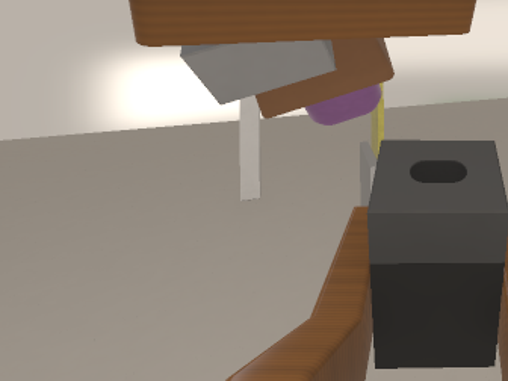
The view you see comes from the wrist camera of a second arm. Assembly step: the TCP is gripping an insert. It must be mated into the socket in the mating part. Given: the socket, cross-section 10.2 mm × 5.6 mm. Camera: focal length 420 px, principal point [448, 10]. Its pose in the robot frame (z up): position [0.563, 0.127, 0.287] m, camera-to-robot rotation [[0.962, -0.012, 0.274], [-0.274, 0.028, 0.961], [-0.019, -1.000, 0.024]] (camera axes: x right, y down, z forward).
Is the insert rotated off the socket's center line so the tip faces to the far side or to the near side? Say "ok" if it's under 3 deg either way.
far side

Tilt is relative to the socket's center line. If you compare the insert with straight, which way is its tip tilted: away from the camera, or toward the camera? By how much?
Away from the camera, 23 degrees

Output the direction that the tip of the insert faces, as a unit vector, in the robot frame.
[0.26, 0.66, -0.70]
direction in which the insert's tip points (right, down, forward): [0.09, 0.72, 0.69]

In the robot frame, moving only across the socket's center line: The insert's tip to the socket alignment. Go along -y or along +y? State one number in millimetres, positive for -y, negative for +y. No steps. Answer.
-12.4
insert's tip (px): [348, 106]
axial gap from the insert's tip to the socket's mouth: 24.4 mm

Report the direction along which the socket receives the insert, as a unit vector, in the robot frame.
[0.06, 0.36, -0.93]

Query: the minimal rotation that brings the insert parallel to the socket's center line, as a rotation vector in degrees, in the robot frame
[-21, 12, 3]

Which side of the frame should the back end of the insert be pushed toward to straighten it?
Right
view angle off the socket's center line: 49 deg
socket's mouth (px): [438, 171]

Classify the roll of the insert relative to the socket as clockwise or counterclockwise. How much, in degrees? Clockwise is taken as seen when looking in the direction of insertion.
16 deg counterclockwise
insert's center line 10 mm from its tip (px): [324, 55]
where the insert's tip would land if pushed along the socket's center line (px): [357, 253]
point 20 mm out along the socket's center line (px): [440, 73]

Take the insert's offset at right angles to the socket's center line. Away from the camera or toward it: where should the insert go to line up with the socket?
Away from it

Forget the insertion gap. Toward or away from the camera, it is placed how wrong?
Too much toward the camera

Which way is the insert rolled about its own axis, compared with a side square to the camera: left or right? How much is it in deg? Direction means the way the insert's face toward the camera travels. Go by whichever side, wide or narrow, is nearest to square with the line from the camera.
11 deg left
